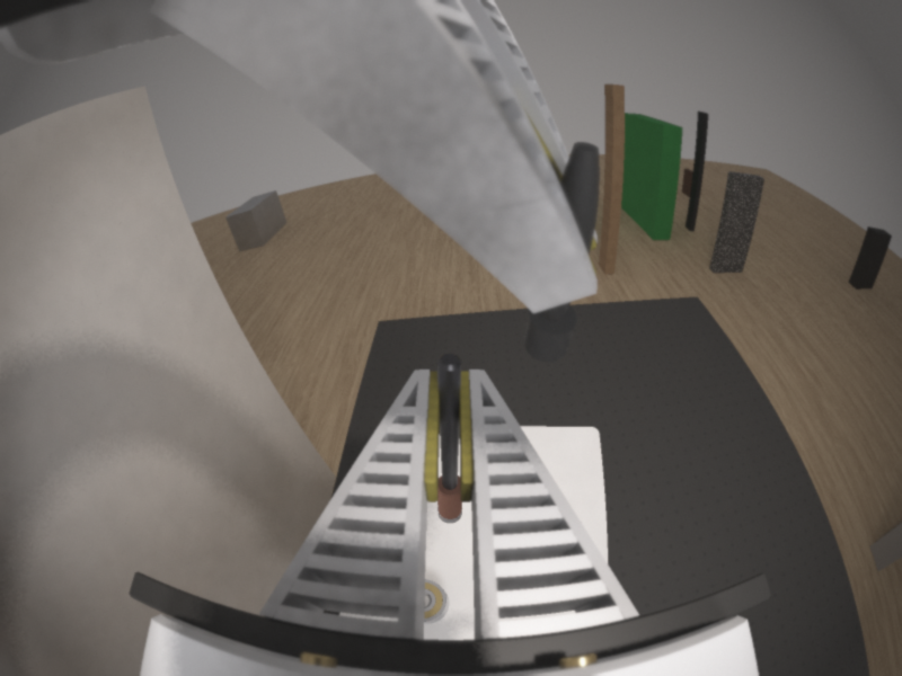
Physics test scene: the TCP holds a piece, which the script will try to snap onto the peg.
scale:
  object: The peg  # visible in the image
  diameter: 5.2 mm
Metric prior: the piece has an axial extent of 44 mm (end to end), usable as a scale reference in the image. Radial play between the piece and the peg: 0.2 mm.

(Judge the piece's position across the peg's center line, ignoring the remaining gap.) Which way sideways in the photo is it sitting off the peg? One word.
right
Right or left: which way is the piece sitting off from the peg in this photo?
right
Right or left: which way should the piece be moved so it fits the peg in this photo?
left
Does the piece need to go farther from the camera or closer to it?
Closer to the camera, by 5 mm.
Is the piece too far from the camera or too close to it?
Too far from the camera, by 5 mm.
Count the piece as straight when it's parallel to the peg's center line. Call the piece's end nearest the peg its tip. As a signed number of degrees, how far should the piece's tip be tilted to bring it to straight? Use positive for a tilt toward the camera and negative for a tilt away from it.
+11°
